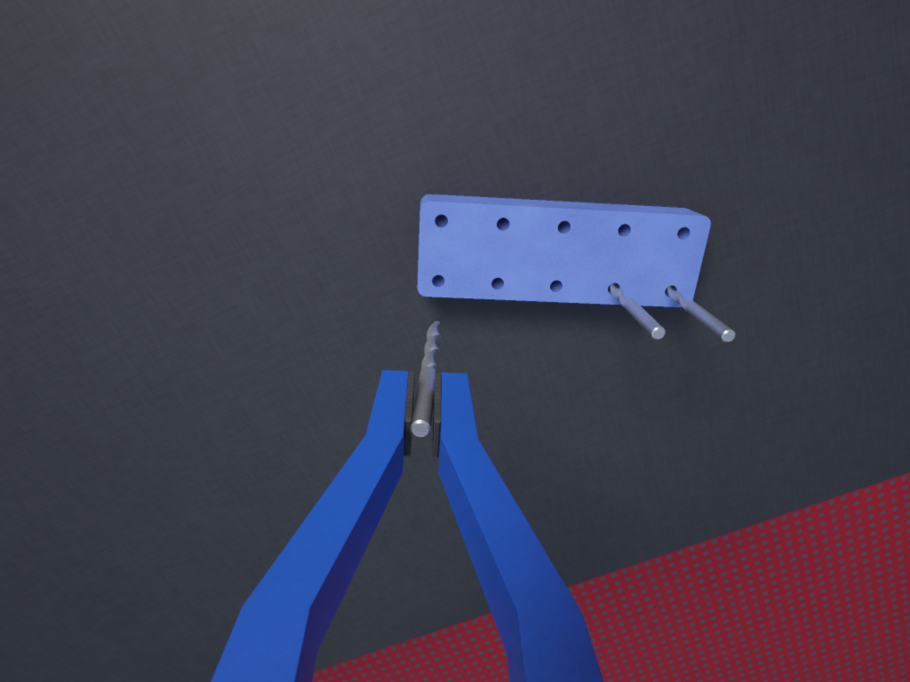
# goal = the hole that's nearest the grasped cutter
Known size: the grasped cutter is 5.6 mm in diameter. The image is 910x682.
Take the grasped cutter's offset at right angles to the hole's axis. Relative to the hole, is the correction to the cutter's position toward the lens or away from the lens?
Toward the lens

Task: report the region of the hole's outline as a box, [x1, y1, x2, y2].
[432, 274, 444, 287]

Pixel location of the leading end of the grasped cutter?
(435, 326)

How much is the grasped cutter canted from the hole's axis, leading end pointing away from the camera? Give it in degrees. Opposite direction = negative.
0.8

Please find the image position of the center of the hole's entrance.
(438, 281)

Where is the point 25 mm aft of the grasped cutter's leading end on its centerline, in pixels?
(431, 351)

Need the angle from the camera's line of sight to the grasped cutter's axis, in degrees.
21.1

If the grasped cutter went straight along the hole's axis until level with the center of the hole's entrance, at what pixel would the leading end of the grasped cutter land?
(433, 286)

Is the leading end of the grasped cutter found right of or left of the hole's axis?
Left

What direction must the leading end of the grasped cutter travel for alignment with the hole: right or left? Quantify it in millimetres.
2.4 mm right

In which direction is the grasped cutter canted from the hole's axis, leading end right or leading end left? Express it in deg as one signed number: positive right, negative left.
3.6

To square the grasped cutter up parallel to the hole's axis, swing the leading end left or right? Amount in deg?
3.6 degrees left

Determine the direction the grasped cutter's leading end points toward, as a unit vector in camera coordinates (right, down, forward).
[0.02, -0.38, 0.92]

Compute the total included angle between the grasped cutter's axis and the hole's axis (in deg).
3.7
